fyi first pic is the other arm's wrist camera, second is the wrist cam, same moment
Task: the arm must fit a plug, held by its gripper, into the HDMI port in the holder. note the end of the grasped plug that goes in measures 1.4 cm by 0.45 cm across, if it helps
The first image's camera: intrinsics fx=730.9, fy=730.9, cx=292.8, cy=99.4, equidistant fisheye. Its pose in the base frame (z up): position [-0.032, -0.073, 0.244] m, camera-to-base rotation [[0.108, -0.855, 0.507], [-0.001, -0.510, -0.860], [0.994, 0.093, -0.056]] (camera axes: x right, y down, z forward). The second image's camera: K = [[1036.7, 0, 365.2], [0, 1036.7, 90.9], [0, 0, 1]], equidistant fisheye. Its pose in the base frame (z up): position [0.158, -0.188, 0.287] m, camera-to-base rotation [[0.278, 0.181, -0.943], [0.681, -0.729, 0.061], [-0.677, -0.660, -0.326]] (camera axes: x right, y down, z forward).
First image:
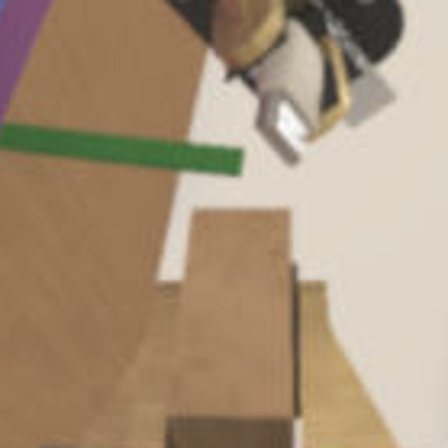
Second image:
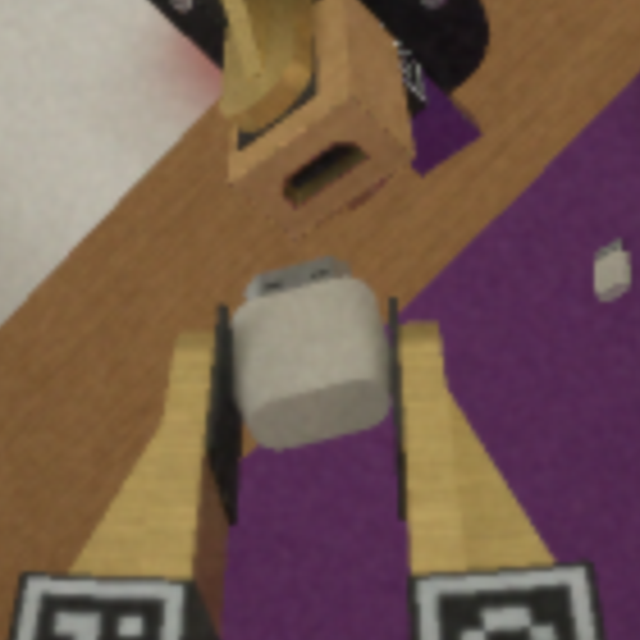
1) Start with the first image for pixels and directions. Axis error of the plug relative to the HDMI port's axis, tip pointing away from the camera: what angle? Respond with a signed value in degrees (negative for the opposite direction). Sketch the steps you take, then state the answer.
Tip at [280, 146]
30 mm back along its center line: [297, 43]
If it were straight, that would be at [281, 64]
The difference has a component of 23.4 px toward the camera
At about 3.64 px/mm, that's 23.4 / 3.64 = 6.4 mm
Its back end leans asin(6.4 / 30) = 12° that way, so its tip points away from the camera
So: 12
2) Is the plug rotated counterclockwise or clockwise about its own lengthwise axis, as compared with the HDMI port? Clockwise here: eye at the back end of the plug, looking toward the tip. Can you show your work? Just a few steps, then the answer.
Across its tip, its midline runs from [271, 148] to [290, 143]
Matched to the HDMI port, that would run from [269, 145] to [291, 147]
So it's rolled about 27° clockwise
So: clockwise
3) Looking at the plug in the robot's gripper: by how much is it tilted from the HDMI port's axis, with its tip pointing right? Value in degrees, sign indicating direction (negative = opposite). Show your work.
Tip at [280, 146]
30 mm back along its center line: [297, 43]
If it were straight, that would be at [281, 64]
The difference has a component of 14.5 px right
At about 4.31 px/mm, that's 14.5 / 4.31 = 3.4 mm
Its back end leans asin(3.4 / 30) = 7° that way, so its tip points left
So: -7
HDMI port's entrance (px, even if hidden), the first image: [246, 258]
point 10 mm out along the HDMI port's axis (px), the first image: [248, 217]
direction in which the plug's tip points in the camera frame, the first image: [-0.12, 0.74, -0.66]
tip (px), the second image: [297, 279]
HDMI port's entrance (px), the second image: [320, 171]
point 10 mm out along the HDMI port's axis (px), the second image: [322, 211]
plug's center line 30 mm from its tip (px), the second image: [319, 413]
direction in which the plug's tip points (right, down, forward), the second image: [-0.13, -0.31, 0.94]
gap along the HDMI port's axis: 29.9 mm
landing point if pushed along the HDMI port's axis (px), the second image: [297, 148]
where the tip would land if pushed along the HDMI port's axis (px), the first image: [279, 257]
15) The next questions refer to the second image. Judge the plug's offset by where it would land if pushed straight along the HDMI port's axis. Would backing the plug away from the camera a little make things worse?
No
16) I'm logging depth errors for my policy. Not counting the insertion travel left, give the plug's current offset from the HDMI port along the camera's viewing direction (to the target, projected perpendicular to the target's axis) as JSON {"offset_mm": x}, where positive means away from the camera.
{"offset_mm": -4.5}
